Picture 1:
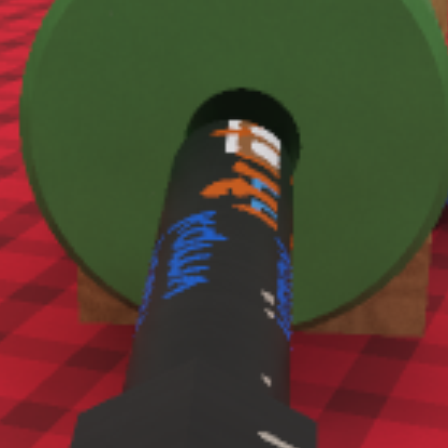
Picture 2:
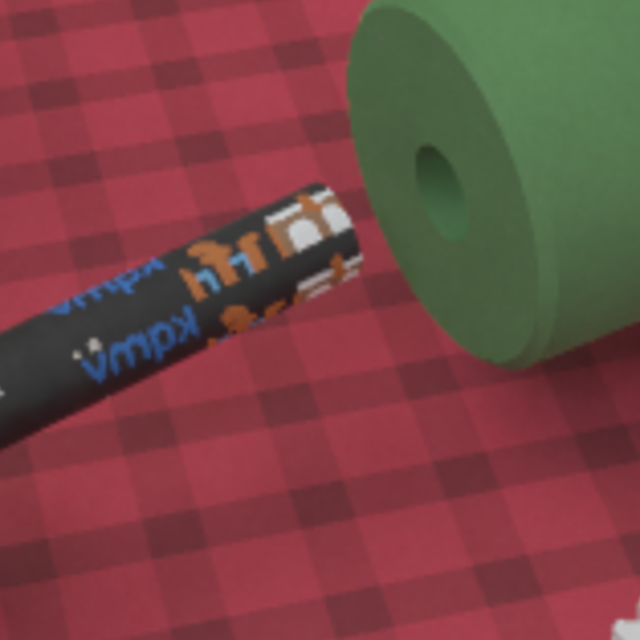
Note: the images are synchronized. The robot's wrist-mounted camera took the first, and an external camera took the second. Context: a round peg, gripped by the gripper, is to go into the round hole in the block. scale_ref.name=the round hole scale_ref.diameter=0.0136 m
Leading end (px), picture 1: (231, 178)
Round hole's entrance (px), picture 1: (242, 146)
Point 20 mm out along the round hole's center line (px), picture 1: (229, 199)
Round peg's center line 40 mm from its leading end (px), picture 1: (209, 370)
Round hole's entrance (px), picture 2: (441, 194)
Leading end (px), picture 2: (335, 228)
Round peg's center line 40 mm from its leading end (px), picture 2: (53, 365)
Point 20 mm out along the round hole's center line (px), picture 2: (305, 245)
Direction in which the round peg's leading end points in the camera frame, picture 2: [0.84, -0.39, 0.39]
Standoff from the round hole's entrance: 15.6 mm
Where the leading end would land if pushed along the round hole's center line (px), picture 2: (441, 188)
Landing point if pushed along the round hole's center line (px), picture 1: (241, 138)

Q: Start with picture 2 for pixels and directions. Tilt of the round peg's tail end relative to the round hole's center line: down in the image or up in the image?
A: Down

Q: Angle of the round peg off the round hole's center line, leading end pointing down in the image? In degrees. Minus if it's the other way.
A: -5

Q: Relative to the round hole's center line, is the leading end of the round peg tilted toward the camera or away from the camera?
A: Toward

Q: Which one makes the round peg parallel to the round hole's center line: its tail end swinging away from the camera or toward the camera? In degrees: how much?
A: Toward, 3°

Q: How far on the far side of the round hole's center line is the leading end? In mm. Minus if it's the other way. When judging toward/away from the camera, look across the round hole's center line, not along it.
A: -0.5
